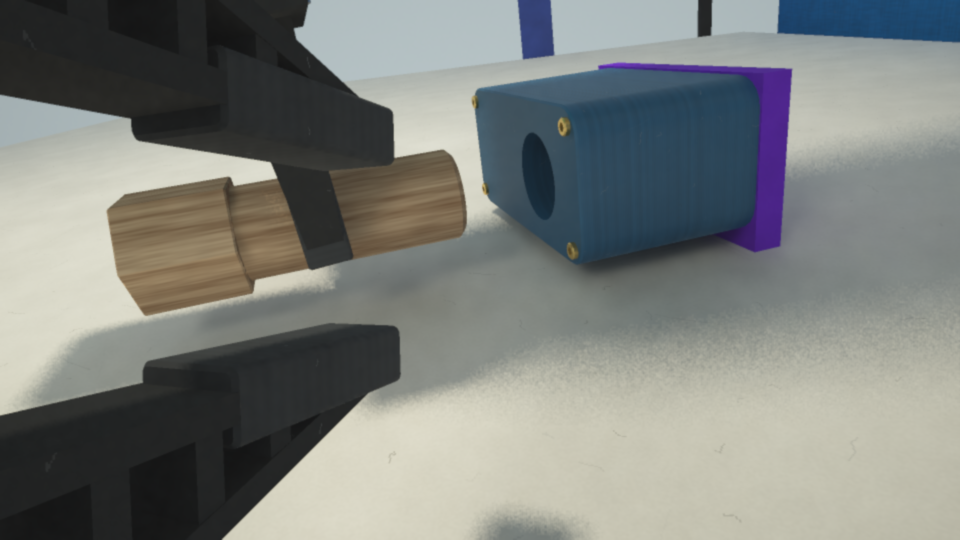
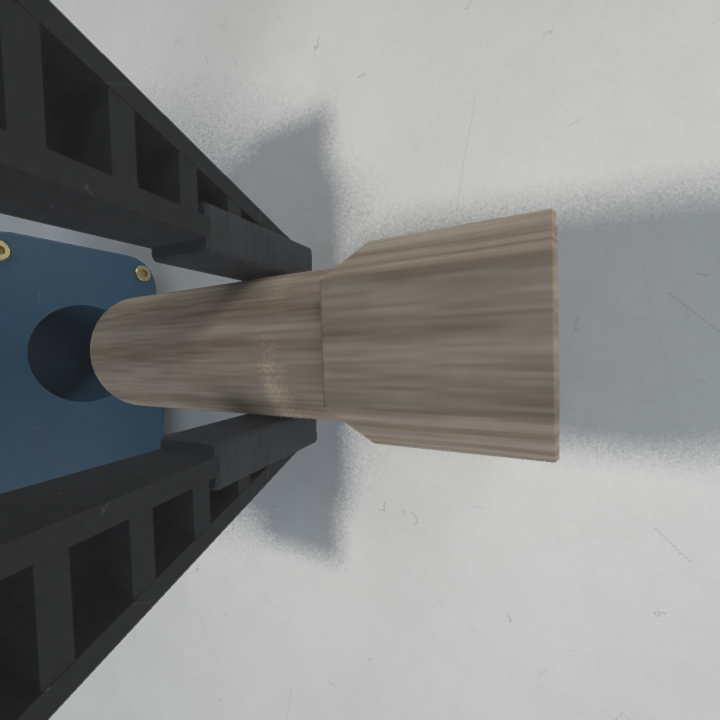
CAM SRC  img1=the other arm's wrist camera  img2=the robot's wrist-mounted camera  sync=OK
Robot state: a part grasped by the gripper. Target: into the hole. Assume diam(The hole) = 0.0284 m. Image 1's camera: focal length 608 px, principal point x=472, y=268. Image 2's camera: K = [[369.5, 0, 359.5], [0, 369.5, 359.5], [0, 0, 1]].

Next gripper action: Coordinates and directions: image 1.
It's lined up and straight, so slide it straight in.
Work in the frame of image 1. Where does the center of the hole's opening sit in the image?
x=537, y=176
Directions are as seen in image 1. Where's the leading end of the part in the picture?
x=455, y=192
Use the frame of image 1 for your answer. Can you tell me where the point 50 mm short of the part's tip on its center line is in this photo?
x=293, y=224
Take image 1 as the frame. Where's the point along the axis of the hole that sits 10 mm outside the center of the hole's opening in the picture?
x=508, y=182
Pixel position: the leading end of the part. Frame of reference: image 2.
x=145, y=351
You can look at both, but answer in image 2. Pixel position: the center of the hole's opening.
x=88, y=353
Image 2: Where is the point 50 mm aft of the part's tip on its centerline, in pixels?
x=301, y=346
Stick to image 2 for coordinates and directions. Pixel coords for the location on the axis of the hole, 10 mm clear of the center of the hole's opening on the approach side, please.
x=107, y=352
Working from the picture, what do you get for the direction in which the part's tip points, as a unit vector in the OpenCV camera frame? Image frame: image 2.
[-0.88, 0.01, 0.47]
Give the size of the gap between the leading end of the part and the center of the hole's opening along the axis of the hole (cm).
2.75 cm
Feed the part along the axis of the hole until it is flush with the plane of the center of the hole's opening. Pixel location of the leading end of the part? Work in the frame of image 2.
x=88, y=353
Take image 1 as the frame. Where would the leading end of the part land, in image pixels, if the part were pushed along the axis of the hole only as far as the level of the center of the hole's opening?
x=537, y=177
